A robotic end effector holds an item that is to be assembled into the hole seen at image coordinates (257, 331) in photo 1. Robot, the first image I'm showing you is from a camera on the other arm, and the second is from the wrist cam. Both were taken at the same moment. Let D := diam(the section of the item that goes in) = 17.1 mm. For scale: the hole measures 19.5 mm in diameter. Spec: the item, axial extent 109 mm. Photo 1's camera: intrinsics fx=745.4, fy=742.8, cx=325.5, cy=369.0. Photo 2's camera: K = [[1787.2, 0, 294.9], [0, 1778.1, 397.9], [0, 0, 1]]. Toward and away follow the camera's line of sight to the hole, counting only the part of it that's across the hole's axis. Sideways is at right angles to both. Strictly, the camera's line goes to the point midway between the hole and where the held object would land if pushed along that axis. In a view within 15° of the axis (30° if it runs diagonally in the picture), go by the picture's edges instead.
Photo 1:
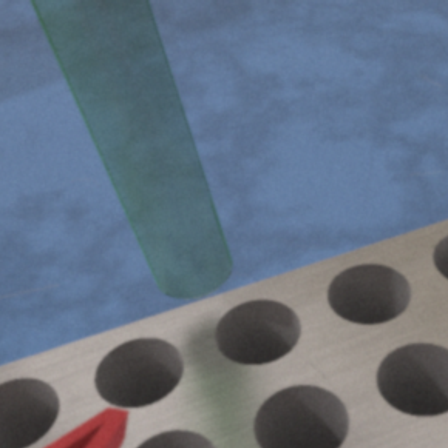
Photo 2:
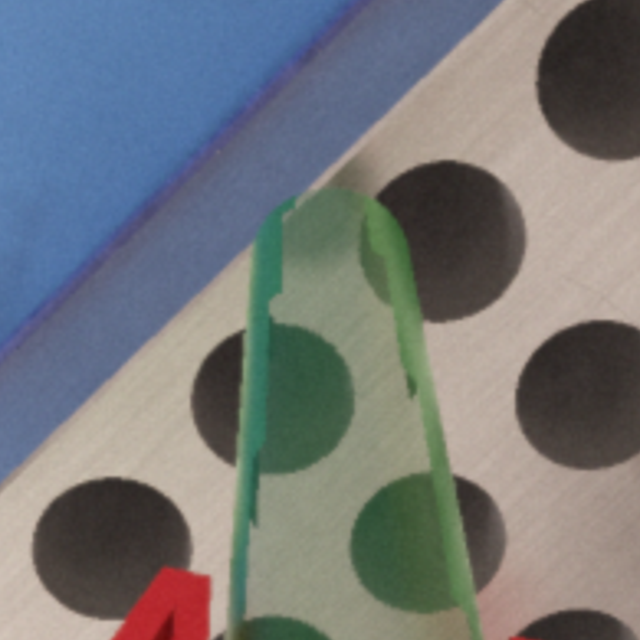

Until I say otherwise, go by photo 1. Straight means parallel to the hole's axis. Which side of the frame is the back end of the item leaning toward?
Left
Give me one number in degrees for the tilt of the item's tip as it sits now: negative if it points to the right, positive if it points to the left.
-4°
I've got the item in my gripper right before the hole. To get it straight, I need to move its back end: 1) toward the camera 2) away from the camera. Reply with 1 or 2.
1
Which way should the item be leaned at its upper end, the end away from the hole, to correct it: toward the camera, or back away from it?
Toward the camera
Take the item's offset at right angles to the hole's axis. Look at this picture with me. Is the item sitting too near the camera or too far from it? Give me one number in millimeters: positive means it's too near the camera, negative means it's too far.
-9.9 mm
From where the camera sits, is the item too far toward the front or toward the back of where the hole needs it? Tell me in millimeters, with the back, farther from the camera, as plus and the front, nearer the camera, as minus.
+9.9 mm
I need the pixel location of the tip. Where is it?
[195, 273]
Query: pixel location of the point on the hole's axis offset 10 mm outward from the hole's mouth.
[251, 300]
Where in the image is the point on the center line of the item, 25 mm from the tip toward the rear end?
[159, 180]
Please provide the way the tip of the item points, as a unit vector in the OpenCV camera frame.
[0.14, 0.62, 0.78]
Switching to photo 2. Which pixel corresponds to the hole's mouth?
[442, 243]
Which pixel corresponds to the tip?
[329, 261]
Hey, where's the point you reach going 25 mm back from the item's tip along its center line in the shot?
[335, 345]
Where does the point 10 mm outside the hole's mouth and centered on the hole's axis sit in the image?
[456, 269]
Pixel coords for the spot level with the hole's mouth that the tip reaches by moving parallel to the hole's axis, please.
[319, 230]
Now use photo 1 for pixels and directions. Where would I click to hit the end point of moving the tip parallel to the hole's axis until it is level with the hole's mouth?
[205, 310]
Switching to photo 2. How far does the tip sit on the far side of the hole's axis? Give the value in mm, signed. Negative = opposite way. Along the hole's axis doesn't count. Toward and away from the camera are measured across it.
-7.3
